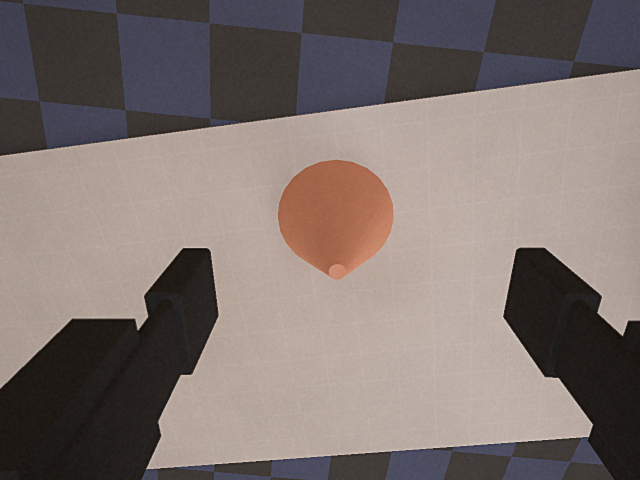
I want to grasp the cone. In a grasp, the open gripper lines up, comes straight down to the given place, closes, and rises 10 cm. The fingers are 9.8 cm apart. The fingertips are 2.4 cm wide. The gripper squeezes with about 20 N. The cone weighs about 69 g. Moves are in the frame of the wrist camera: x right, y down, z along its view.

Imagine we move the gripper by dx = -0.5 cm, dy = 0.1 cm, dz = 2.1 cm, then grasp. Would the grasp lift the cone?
No
